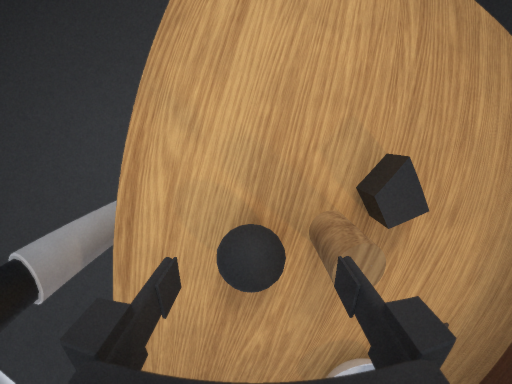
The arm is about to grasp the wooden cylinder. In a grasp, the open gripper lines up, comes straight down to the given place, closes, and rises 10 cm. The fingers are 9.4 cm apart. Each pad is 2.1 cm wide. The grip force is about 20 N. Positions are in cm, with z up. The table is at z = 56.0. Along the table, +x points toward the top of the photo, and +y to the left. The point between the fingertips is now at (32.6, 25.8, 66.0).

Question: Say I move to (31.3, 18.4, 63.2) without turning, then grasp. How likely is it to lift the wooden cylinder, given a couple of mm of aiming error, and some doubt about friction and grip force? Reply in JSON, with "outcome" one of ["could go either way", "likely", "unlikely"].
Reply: {"outcome": "likely"}

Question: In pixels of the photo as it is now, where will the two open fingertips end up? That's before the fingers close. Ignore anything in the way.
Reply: (295, 269) and (407, 260)

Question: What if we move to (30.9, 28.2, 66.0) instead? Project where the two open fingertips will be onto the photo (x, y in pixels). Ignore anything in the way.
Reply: (149, 292) and (295, 297)

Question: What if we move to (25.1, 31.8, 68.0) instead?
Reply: (115, 359) and (237, 377)

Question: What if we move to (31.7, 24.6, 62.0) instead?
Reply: (210, 257) and (333, 255)

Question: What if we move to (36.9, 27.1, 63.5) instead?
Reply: (165, 193) and (311, 192)

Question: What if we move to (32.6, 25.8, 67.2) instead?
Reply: (173, 282) and (341, 281)

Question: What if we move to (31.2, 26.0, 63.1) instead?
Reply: (190, 269) and (319, 268)

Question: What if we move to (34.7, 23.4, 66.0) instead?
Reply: (215, 243) and (376, 238)

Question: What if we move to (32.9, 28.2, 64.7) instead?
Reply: (150, 256) and (293, 259)
